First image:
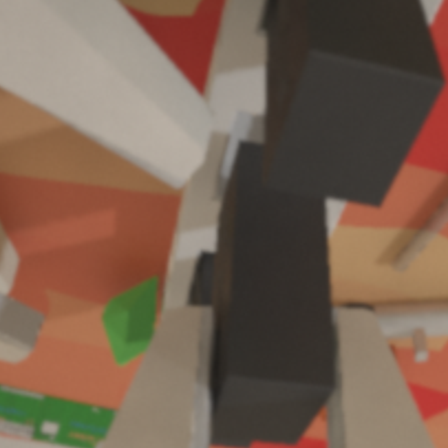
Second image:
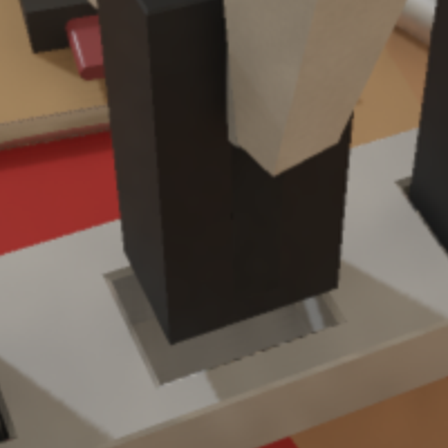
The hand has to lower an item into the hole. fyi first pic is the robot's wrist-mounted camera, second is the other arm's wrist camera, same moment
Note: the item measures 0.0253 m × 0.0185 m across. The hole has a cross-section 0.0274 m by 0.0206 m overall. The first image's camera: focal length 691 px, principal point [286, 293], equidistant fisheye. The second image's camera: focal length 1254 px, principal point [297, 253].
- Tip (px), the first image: [268, 185]
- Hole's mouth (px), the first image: [269, 165]
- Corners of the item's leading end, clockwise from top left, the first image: [239, 138], [323, 153], [293, 227], [217, 215]
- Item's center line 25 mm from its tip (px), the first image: [266, 274]
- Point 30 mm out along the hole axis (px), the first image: [268, 269]
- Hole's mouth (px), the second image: [223, 297]
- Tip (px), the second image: [229, 271]
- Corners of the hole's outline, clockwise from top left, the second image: [110, 276], [279, 222], [338, 319], [160, 381]
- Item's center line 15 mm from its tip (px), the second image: [229, 198]
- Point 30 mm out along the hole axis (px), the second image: [219, 149]
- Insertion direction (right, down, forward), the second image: [-0.03, 0.66, 0.75]
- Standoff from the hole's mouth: 5.4 mm
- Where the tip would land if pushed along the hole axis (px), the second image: [230, 295]
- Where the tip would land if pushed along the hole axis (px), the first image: [268, 169]
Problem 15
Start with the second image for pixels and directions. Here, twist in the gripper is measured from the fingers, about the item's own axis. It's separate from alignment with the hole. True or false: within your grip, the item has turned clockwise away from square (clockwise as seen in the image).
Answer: True
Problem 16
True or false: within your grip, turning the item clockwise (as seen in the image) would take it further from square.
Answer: True
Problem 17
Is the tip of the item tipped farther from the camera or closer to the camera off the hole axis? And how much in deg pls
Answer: 0.0°
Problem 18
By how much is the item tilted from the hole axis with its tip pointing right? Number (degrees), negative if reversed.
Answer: -0.2
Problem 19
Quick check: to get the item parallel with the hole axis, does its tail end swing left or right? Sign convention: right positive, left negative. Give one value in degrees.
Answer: -0.2
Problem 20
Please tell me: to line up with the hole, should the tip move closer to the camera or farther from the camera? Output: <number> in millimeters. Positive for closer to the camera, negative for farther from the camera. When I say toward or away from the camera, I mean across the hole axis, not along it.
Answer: 0.4
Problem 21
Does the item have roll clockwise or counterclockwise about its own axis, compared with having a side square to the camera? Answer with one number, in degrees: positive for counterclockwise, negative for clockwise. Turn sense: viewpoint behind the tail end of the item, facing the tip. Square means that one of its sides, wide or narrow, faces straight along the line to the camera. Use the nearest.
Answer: 22.4
